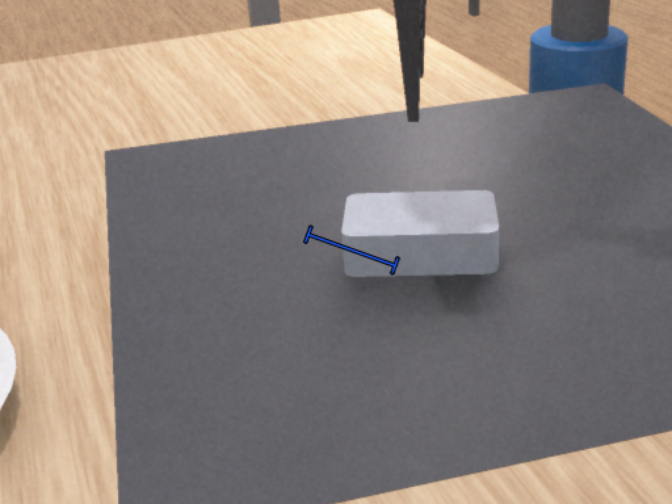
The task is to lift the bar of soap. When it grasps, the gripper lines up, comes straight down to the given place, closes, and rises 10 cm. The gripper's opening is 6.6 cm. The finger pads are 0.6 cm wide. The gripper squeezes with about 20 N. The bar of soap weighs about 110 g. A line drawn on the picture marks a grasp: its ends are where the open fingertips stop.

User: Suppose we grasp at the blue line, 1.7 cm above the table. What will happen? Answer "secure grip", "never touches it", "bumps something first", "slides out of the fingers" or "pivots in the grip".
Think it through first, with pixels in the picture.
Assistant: Open fingertips: (308, 234) and (395, 265)
Way in: clear.
The fingers overlap it by 0.9 cm from their tips.
They meet a corner or a slope.
That's too steep for friction to hold.
Answer: slides out of the fingers
